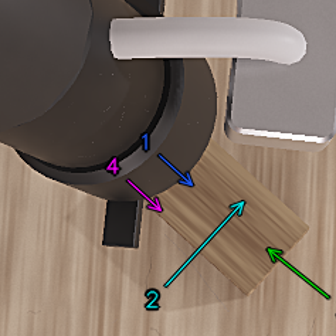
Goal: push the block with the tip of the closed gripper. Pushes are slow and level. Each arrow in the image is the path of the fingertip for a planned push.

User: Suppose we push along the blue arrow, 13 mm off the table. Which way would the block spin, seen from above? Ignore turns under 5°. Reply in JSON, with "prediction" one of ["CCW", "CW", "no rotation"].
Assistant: {"prediction": "no rotation"}
